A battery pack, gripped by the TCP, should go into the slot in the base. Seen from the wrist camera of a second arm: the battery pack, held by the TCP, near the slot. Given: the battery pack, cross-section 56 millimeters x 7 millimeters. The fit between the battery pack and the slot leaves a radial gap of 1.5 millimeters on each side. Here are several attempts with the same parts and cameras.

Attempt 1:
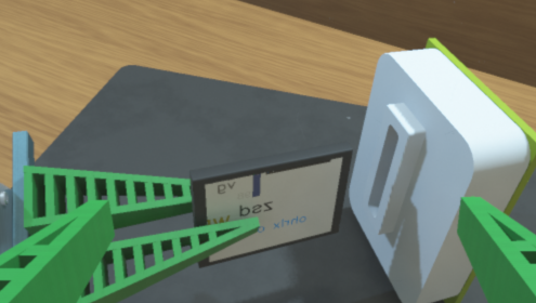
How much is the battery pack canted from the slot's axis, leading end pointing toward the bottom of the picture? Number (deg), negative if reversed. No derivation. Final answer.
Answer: -1
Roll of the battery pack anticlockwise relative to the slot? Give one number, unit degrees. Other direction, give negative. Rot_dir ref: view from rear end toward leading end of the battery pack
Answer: 3
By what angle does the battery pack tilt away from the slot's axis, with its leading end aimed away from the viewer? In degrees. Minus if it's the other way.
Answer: 1
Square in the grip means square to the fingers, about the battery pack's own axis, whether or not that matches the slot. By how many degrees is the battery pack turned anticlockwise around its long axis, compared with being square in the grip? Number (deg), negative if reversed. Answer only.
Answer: 25
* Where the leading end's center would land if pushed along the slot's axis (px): (383, 181)

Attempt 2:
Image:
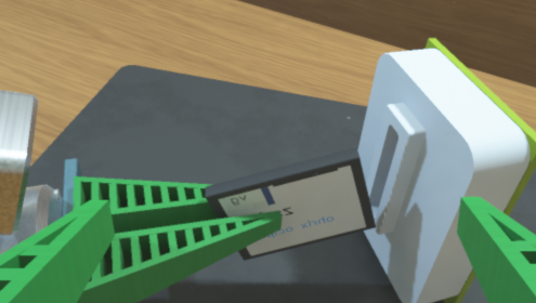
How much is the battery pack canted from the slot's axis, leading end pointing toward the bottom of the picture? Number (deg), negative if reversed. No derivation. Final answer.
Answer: -3
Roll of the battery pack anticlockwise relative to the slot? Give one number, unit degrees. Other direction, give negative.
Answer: 0
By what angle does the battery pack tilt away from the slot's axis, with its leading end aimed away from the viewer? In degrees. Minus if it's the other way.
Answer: -22
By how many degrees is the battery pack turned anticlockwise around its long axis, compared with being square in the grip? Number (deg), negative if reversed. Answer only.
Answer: 2
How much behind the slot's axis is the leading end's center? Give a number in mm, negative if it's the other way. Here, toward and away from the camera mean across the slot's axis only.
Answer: -4
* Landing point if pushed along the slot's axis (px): (388, 185)

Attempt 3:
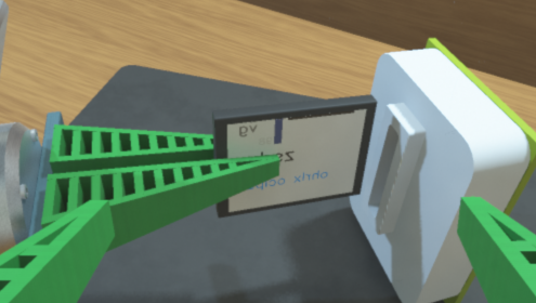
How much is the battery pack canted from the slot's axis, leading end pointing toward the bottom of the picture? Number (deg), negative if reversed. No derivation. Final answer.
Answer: 2
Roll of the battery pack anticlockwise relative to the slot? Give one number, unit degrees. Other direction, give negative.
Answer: 5
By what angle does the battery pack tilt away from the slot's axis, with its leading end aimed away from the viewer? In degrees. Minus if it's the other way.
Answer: -1
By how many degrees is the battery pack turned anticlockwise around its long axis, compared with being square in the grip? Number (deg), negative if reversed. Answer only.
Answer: 0
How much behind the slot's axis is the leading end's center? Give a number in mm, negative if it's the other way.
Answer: -10
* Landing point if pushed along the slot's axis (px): (385, 143)

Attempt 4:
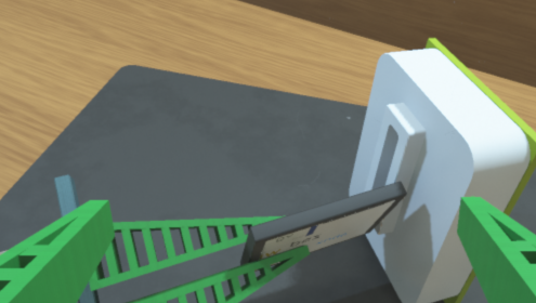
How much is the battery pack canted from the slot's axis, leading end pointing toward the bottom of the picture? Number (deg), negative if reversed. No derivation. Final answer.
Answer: -5
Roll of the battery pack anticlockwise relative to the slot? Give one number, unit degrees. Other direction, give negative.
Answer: -21
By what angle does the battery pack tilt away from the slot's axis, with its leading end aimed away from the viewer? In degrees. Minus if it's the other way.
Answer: 1
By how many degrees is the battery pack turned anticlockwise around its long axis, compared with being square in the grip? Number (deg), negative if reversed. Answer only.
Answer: 16
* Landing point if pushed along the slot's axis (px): (387, 208)
